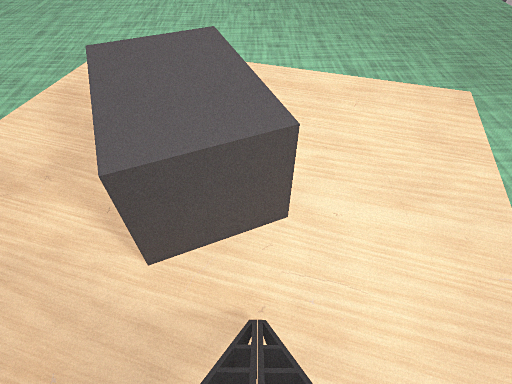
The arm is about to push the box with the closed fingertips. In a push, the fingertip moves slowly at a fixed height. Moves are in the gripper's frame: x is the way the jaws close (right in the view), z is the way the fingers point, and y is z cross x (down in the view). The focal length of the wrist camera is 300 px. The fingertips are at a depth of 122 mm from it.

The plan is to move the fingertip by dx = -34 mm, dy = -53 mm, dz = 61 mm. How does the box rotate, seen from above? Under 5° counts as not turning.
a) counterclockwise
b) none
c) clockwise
b
